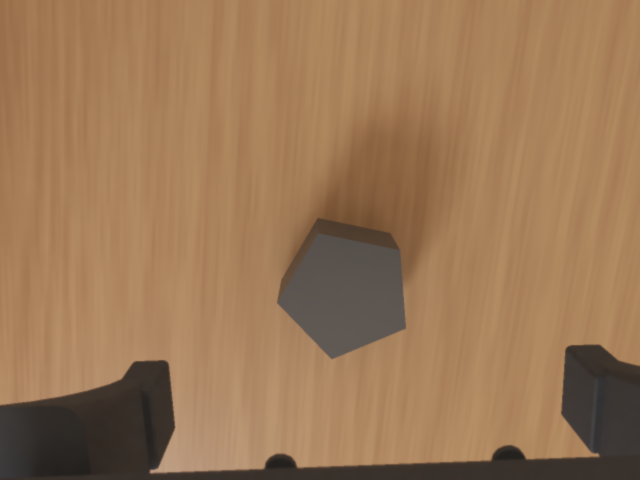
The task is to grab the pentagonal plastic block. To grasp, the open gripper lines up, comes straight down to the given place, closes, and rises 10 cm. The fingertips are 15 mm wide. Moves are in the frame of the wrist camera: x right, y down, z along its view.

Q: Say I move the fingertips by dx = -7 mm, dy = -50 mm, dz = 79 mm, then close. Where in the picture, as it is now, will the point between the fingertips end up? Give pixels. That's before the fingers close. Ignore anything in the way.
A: [332, 196]

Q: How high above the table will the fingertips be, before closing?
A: 11 mm

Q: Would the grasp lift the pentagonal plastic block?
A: No.
